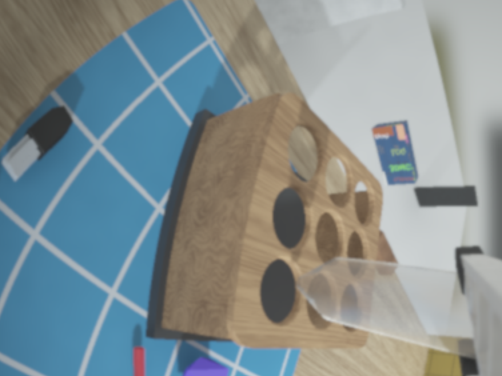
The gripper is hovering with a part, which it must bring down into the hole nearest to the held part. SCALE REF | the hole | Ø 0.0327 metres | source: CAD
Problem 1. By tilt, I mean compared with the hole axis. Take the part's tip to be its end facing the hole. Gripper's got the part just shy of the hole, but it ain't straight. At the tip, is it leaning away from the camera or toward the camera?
Away

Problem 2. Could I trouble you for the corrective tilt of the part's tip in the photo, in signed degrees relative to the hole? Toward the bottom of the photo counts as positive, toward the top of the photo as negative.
+6.0°

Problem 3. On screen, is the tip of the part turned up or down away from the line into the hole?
up

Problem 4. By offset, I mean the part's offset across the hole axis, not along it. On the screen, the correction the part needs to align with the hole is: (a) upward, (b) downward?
(b) downward

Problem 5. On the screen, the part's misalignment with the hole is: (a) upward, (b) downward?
(a) upward

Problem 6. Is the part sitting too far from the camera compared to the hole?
Yes
